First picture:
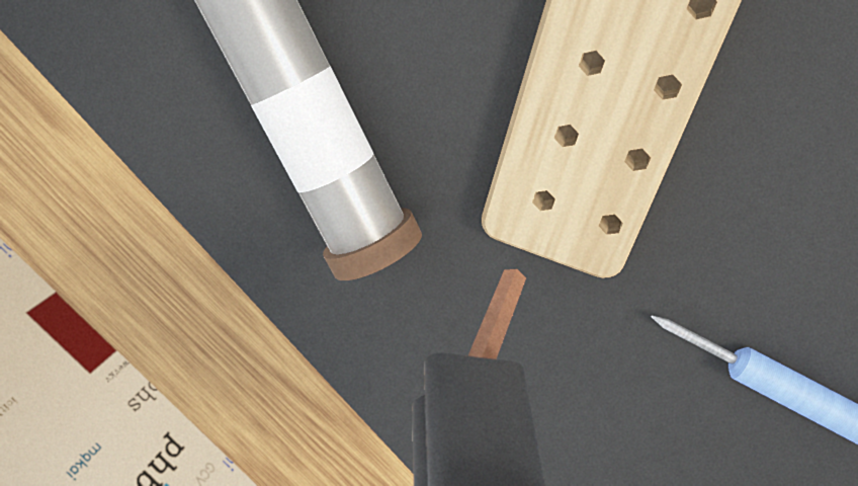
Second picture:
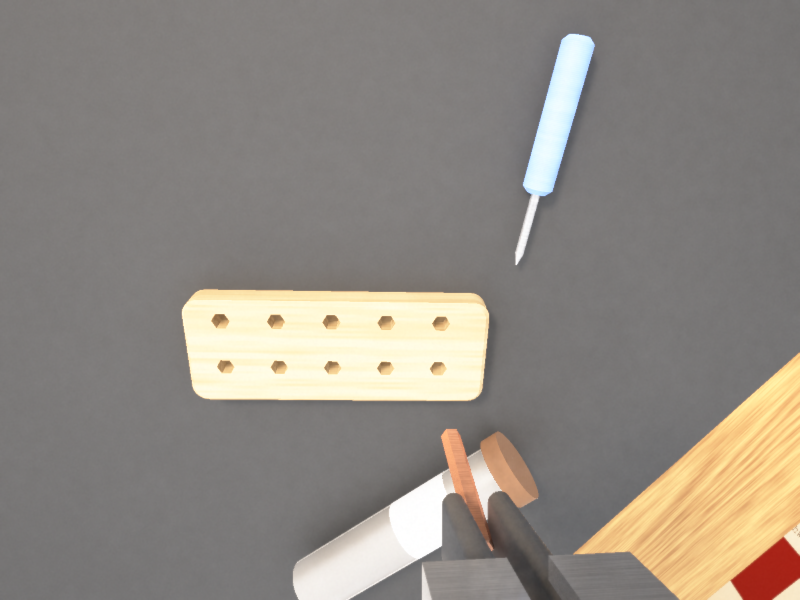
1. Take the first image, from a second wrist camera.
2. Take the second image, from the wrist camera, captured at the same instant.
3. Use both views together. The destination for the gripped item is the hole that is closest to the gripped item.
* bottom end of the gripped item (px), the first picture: (513, 278)
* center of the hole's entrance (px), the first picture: (543, 200)
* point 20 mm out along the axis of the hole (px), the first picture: (530, 230)
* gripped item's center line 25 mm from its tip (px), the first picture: (488, 342)
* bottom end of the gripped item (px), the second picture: (450, 435)
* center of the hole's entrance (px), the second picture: (438, 368)
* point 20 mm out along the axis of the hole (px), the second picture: (442, 396)
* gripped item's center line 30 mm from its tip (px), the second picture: (468, 499)
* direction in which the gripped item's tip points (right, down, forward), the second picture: [-0.09, -0.38, 0.92]
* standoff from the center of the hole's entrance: 45.0 mm
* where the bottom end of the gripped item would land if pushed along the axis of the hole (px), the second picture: (438, 366)
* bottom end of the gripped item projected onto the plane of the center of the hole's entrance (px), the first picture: (546, 202)
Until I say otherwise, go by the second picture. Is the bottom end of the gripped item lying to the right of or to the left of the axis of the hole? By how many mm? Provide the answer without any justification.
right, 0.2 mm
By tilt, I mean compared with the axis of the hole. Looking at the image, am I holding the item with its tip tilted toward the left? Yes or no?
Yes
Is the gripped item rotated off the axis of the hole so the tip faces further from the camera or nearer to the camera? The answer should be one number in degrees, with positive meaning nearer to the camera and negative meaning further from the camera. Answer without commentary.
0
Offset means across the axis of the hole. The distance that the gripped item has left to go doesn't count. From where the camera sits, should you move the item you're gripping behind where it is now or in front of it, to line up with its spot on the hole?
Behind
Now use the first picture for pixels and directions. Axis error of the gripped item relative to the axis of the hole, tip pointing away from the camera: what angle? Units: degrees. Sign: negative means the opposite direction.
-4
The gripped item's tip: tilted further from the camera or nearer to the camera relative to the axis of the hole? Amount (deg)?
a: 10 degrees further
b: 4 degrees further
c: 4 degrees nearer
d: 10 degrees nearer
c
